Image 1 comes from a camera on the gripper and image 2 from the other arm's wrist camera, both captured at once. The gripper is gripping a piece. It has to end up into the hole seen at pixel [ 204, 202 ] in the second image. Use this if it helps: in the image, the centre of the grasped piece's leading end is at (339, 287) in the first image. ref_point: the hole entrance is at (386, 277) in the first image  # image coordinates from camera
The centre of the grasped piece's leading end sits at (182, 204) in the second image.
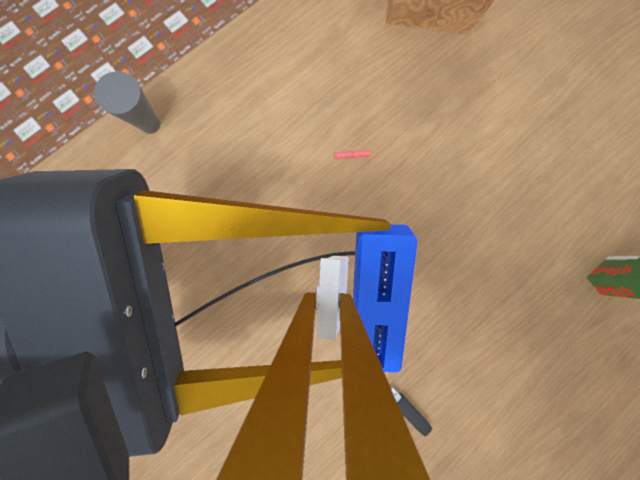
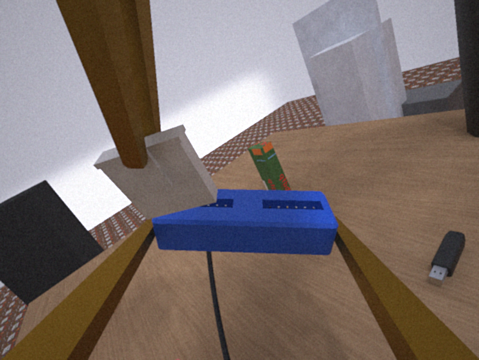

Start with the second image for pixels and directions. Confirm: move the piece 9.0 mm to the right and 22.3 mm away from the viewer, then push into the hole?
Not yet. Tilt the piece's back end 21.7° to the right and 5.5° away from the viewer, pivoting on its leading end. Then make that move, and guide it straight in.
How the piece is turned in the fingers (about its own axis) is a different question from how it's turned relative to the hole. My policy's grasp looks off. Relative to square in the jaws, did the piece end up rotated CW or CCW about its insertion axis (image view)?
CW
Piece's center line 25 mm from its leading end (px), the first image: (329, 297)
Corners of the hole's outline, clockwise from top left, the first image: (381, 251), (395, 251), (390, 302), (377, 301)
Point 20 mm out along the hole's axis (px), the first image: (393, 298)
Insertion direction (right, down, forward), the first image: [0.04, -0.35, 0.94]
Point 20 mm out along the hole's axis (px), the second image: (200, 166)
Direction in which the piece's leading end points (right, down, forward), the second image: [0.35, 0.71, 0.61]
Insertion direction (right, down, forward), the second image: [0.00, 0.86, 0.51]
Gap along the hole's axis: 16.3 mm
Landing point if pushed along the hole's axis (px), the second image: (187, 237)
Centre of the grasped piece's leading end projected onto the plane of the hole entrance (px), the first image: (338, 270)
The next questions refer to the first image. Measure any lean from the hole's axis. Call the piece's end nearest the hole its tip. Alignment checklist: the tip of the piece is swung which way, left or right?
right
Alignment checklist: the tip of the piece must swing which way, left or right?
left
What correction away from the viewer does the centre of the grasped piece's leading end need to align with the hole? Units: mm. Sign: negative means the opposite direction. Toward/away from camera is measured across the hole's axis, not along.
+8.2
